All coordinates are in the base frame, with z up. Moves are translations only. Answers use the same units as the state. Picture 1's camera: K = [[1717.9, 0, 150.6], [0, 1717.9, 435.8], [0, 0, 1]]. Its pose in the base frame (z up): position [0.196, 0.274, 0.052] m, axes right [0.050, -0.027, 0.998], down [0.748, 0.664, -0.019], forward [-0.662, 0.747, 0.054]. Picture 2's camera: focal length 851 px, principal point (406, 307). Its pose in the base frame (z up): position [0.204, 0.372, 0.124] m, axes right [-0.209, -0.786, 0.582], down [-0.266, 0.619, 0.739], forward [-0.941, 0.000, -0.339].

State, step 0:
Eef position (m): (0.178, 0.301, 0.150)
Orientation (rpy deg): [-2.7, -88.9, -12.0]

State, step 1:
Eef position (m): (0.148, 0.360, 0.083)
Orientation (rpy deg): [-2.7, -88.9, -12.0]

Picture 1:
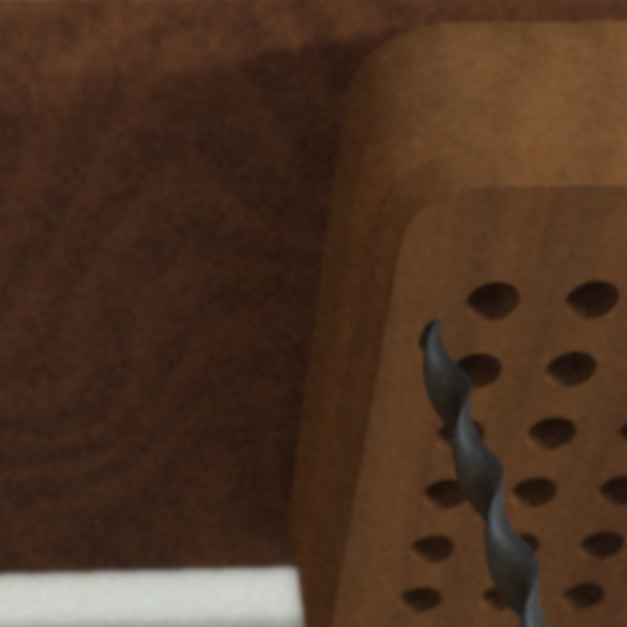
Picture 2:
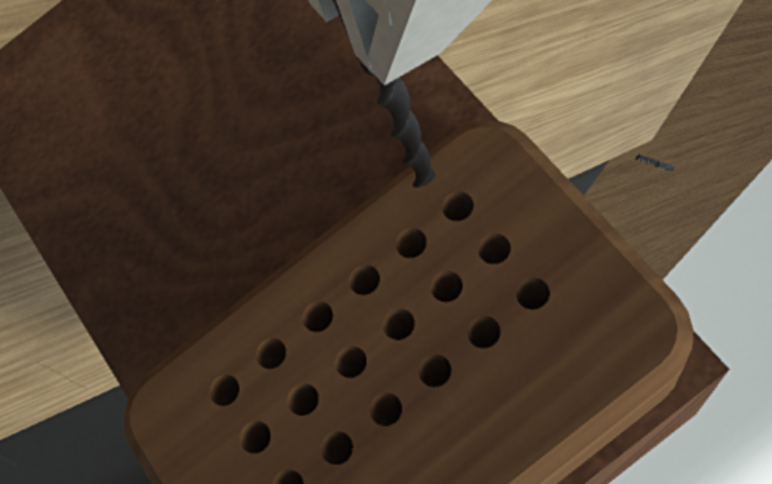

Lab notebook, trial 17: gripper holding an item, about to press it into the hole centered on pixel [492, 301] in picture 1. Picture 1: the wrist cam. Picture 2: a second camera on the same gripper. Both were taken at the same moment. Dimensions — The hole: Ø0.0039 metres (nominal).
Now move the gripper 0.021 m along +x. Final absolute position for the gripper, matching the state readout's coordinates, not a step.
(0.169, 0.360, 0.083)
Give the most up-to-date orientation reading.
[-2.7, -88.9, -12.0]
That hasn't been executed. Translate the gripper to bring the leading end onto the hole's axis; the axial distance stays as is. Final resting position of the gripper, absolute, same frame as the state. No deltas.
(0.148, 0.359, 0.088)
